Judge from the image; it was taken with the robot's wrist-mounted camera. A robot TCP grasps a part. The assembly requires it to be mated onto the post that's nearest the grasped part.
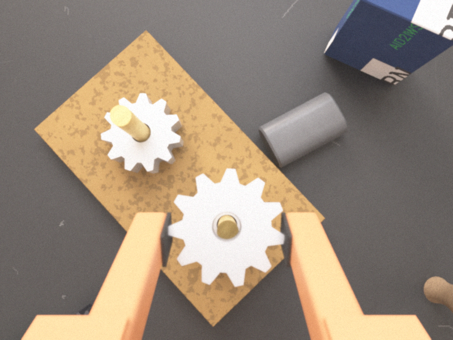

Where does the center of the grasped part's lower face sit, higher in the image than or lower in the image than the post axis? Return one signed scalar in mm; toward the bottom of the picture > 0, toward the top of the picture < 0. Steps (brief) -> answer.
Leading end at (226, 225), post at (227, 231)
Gap along the axis ≈ 4.7 mm
Pushed straight on, it lands at (226, 225)
Its miss has a component of 6.2 px toward the top of the picture
Scale that way ≈ 2.36 px/mm
Offset = 6.2 / 2.36 = 2.6 mm
Answer: -2.6
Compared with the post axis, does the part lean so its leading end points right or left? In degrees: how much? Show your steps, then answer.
Leading end at (226, 225)
10 mm back along its center line: (226, 226)
If it were straight, that would be at (226, 227)
The difference has a component of 0.2 px left
At about 2.56 px/mm, that's 0.2 / 2.56 = 0.1 mm
Its rear end leans asin(0.1 / 10) = 1° that way, so its leading end points right
Answer: right, 1°
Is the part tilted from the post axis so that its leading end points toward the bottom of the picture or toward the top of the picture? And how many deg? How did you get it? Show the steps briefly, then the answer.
Leading end at (226, 225)
10 mm back along its center line: (226, 226)
If it were straight, that would be at (226, 227)
The difference has a component of 1.2 px toward the top of the picture
At about 2.59 px/mm, that's 1.2 / 2.59 = 0.5 mm
Its rear end leans asin(0.5 / 10) = 3° that way, so its leading end points toward the bottom of the picture
Answer: down, 3°
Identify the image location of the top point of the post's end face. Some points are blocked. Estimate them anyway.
(227, 220)
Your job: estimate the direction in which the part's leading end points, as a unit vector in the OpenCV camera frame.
[0.00, 0.13, 0.99]
